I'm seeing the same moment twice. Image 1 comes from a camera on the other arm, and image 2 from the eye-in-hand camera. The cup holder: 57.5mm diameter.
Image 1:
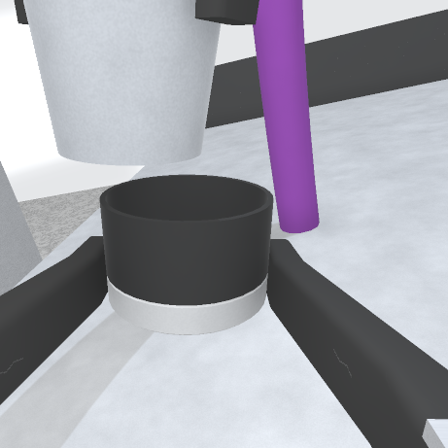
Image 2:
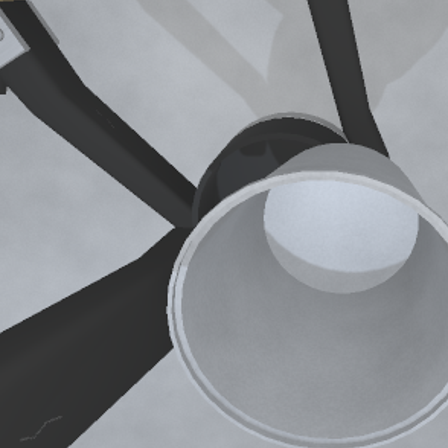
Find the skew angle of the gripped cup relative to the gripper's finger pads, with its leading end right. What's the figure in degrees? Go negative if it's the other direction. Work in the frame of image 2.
0

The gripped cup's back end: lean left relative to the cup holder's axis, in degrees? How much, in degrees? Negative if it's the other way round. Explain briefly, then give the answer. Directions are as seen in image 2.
Leading end at [341, 222]
50 mm back along its center line: [329, 291]
If it were straight, that would be at [336, 291]
The difference has a component of 6.7 px left
At about 4.15 px/mm, that's 6.7 / 4.15 = 1.6 mm
Its back end leans asin(1.6 / 50) = 2° that way, so its leading end points right
So: 2

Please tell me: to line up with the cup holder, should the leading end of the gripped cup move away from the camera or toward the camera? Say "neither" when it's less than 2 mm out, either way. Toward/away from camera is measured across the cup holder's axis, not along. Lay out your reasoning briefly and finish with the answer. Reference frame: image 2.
Image 2: leading end at [341, 222], cup holder at [283, 223]
Image 1: leading end at [131, 149], cup holder at [186, 194]
Let g be the gap along the axis, d the offset away from image 2's camera, and s the offset to the right in image 2
s ≈ 18.4 mm
In image 2 it looks -5.8 mm out along the axis: 0.35 g + 0.93 d - 0.11 s = -5.8
In image 1 it looks 15.9 mm out along the axis: 0.96 g + 0.19 d + 0.19 s = 15.9
Solving: g = 14.8 mm, d = -9.6 mm
So: away
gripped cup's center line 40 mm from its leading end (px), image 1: [127, 23]
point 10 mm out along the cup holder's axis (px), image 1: [186, 166]
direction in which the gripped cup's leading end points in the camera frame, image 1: [-0.03, 0.91, 0.40]
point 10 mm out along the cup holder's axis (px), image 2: [279, 233]
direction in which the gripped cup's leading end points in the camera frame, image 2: [0.04, -0.37, 0.93]
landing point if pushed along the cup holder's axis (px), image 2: [341, 207]
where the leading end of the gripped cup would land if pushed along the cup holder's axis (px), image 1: [133, 189]
